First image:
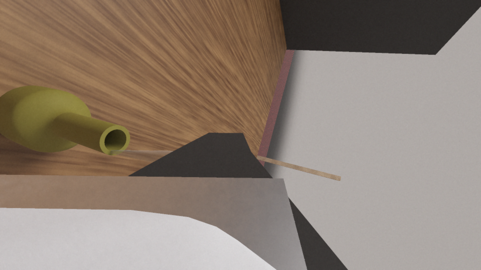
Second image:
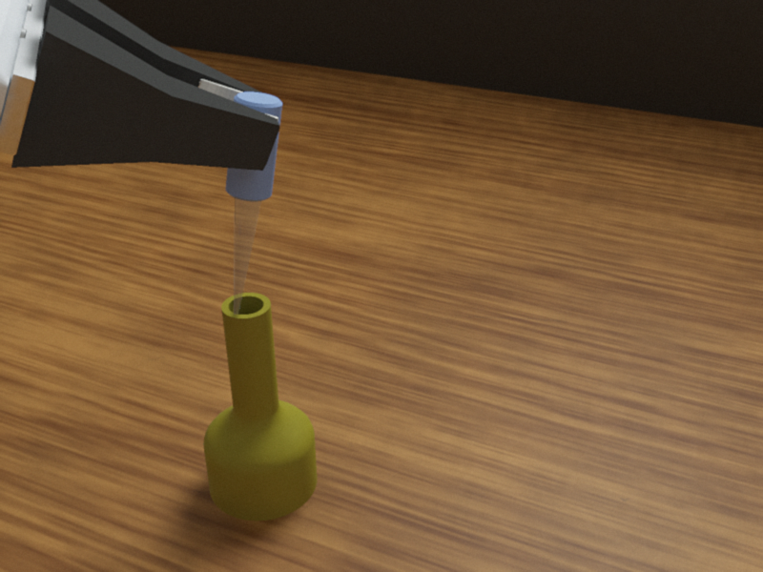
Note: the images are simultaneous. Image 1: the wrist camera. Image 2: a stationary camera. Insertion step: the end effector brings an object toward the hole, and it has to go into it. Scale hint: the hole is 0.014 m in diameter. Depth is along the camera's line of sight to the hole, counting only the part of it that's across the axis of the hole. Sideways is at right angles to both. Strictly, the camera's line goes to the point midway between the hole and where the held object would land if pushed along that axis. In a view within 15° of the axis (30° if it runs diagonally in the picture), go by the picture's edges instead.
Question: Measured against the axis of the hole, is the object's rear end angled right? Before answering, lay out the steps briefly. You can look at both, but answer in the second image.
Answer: Leading end at [235, 313]
50 mm back along its center line: [248, 193]
If it were straight, that would be at [223, 196]
The difference has a component of 25.4 px right
At about 2.78 px/mm, that's 25.4 / 2.78 = 9.1 mm
Its rear end leans asin(9.1 / 50) = 10° that way, so its leading end points left
Final answer: yes
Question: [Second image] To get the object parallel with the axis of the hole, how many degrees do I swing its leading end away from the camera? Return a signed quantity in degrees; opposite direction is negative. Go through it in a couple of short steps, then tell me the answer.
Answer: If it were straight, the object would be seen about 58° from end-on
It's seen about 62° from end-on
Its rear end leans 62 - 58 = 4° farther from the camera, so its leading end points closer to the camera
Final answer: 4
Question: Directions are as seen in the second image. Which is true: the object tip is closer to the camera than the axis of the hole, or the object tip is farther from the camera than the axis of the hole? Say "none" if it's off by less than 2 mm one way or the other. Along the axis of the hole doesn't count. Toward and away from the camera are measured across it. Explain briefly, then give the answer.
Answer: The second image: leading end at [235, 313], hole at [246, 305]
The first image: leading end at [111, 151], hole at [115, 140]
Let g be the gap along the axis, d the offset away from the second image's camera, and s the offset to the right in the second image
s ≈ -4.2 mm
In the second image it looks -2.8 mm out along the axis: 0.85 g + 0.52 d = -2.8
In the first image it looks 0.5 mm out along the axis: 0.6 g - 0.5 d + 0.62 s = 0.5
Solving: g = 0.3 mm, d = -5.9 mm
Final answer: closer
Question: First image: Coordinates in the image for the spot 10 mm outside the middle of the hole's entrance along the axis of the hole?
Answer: [126, 143]
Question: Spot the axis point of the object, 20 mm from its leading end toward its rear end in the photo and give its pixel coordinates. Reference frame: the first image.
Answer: [139, 154]
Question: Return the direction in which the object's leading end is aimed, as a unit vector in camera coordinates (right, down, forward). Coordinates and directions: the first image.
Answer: [-0.97, -0.07, 0.24]
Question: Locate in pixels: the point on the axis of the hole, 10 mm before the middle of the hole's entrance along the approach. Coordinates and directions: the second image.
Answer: [243, 283]
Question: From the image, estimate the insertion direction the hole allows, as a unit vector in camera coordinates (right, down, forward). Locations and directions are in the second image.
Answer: [0.01, 0.86, 0.51]
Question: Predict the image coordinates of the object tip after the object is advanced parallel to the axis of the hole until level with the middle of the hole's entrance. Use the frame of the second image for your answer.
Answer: [236, 314]
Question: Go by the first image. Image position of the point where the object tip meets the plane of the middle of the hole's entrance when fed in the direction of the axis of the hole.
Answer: [111, 151]
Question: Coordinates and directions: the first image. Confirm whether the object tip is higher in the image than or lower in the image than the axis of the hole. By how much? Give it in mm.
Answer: 7.3 mm lower
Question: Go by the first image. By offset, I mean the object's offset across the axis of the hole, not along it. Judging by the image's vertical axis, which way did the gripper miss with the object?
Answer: Down
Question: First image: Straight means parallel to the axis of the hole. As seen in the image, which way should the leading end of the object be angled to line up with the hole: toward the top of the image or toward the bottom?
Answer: top
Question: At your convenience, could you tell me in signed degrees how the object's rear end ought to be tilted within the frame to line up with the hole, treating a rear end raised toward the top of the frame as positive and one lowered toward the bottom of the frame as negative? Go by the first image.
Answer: -10°
